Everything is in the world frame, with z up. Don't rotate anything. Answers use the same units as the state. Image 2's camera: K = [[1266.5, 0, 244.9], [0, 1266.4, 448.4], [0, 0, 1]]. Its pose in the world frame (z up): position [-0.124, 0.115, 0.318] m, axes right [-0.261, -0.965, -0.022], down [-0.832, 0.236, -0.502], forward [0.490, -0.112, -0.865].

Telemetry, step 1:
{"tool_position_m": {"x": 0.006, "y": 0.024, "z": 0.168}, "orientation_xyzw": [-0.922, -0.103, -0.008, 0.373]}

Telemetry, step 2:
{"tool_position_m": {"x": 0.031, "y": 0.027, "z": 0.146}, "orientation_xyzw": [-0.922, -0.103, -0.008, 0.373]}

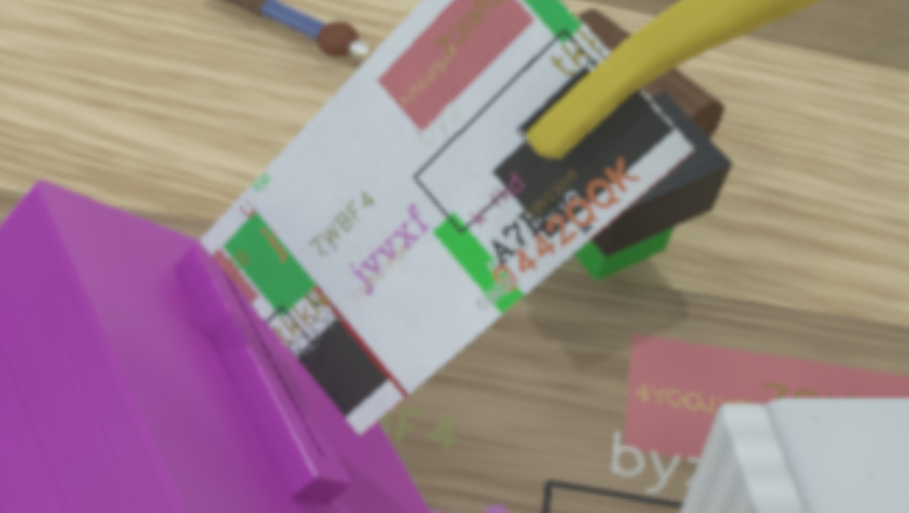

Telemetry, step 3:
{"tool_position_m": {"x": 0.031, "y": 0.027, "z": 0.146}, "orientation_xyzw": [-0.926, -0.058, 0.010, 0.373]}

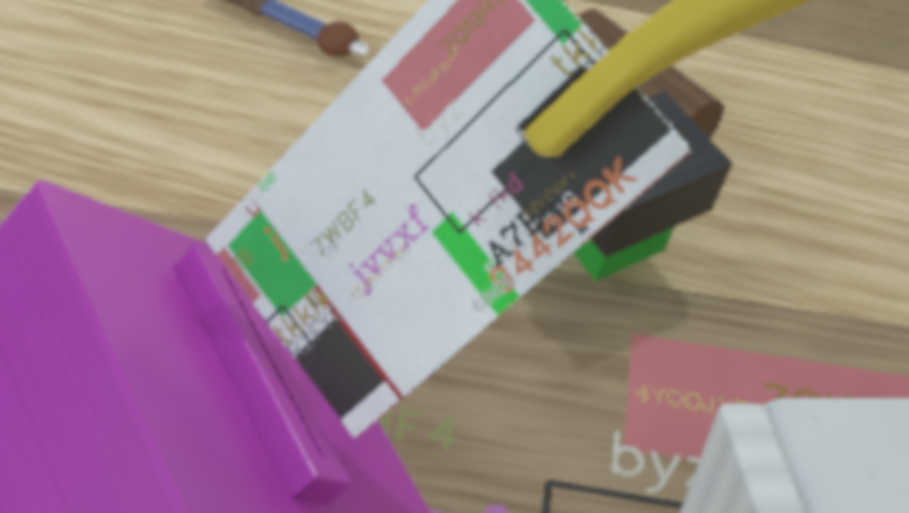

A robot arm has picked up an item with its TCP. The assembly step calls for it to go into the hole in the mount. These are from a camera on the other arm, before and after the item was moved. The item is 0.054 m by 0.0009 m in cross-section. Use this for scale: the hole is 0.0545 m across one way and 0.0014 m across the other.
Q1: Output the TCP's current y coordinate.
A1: 0.027 m
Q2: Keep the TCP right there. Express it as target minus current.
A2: {"x": 0.000, "y": 0.000, "z": 0.000}
